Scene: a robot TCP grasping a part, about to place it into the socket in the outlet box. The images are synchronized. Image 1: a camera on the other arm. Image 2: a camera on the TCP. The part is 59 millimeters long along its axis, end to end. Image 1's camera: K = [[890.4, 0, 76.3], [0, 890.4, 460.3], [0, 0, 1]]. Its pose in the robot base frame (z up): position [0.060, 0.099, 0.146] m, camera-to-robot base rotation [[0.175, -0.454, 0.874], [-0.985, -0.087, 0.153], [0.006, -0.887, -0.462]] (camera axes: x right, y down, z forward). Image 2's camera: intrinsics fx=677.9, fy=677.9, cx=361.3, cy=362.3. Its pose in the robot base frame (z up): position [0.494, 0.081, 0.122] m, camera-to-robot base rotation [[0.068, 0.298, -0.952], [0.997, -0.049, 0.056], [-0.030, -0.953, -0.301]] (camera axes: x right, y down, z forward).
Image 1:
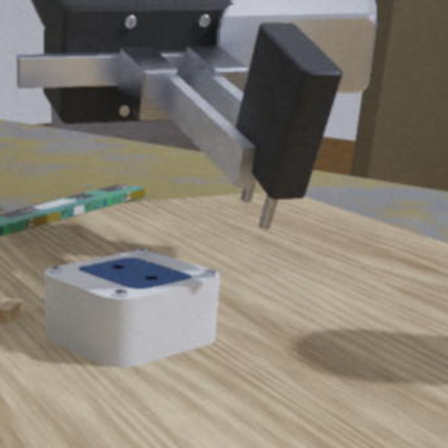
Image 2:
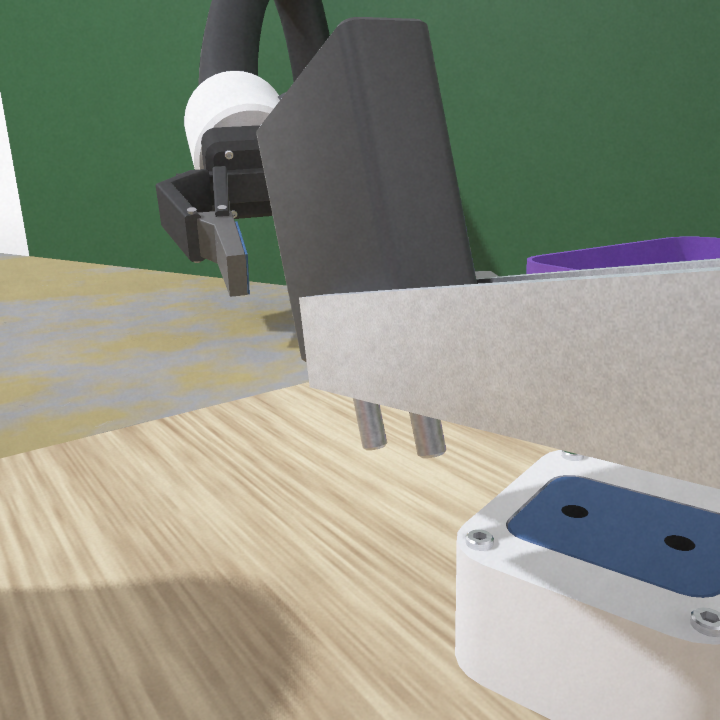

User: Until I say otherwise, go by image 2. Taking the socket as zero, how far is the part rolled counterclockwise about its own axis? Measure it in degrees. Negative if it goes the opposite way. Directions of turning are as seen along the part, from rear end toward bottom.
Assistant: -25
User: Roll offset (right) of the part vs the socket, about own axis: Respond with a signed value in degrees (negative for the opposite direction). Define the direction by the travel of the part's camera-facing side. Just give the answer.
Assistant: -25
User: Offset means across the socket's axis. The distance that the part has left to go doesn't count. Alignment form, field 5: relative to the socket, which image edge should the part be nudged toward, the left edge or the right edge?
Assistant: Right edge
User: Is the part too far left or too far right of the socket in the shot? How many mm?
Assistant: Left, 38 mm
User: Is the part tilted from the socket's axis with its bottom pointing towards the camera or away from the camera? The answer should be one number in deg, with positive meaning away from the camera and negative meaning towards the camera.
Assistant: -13
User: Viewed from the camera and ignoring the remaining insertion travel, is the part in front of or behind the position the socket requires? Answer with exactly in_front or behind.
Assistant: in_front
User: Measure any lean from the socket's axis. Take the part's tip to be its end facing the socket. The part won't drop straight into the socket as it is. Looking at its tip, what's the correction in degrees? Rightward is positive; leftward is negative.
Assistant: -13°
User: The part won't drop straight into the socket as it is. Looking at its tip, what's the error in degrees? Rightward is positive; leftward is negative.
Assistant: +13°
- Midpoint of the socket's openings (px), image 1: (134, 272)
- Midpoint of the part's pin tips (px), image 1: (254, 213)
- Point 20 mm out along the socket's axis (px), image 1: (136, 218)
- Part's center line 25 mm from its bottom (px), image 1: (272, 148)
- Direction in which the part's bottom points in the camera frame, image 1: [-0.10, 0.70, 0.70]
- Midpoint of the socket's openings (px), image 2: (624, 526)
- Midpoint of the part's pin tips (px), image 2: (401, 451)
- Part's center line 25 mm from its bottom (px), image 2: (371, 297)
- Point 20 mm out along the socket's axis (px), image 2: (634, 426)
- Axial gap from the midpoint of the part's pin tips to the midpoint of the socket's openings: 22 mm
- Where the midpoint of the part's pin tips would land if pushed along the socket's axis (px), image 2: (403, 568)
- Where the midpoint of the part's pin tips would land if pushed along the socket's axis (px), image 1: (249, 272)
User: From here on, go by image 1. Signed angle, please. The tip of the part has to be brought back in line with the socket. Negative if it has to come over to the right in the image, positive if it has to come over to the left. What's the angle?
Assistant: -8°
